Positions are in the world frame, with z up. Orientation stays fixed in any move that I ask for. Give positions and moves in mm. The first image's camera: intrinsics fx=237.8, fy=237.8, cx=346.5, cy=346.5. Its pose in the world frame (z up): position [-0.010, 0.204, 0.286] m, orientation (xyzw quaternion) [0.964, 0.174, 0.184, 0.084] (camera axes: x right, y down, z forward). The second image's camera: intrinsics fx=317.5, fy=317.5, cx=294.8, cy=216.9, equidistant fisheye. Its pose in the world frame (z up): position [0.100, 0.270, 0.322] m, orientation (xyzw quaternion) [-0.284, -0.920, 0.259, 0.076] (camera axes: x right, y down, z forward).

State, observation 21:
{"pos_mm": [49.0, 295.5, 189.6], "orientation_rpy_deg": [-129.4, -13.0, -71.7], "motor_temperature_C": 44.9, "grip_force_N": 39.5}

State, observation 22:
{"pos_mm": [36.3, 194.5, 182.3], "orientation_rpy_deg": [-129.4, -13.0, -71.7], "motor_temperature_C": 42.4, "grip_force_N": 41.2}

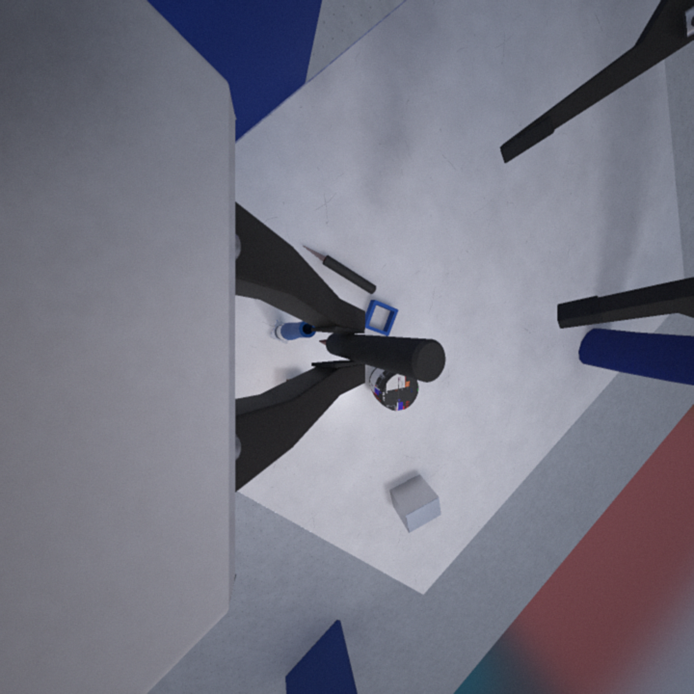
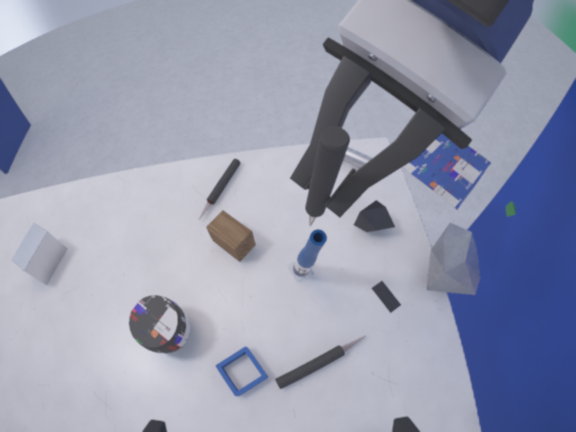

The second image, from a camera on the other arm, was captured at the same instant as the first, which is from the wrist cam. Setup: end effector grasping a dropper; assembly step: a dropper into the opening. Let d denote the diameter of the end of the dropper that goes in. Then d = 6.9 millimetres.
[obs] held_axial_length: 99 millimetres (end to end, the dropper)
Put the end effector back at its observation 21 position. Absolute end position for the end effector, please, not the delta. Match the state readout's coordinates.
[49.0, 295.5, 189.6]
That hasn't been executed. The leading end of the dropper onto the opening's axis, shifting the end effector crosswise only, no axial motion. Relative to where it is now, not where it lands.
[-5.6, 6.9, -1.4]
